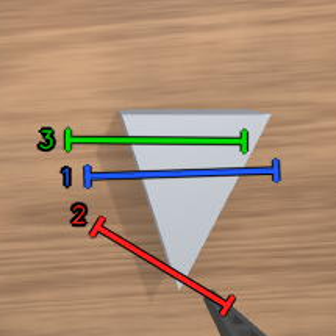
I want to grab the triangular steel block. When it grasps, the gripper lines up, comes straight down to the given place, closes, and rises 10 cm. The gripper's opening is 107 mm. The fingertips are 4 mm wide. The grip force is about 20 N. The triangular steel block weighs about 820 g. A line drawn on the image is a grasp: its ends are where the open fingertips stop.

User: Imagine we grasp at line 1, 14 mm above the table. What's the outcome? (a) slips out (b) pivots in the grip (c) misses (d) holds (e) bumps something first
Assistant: d
